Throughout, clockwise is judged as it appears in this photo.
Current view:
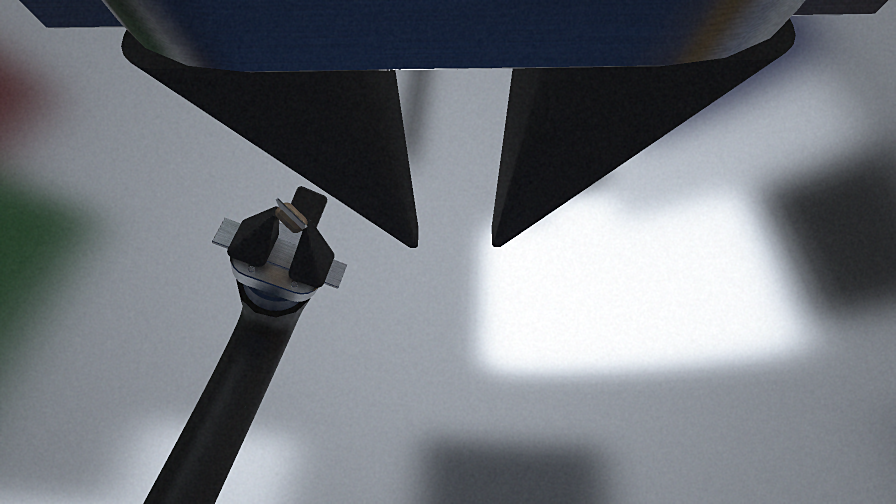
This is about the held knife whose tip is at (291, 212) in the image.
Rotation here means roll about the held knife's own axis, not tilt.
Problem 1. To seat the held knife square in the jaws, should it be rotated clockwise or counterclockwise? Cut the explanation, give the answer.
counterclockwise
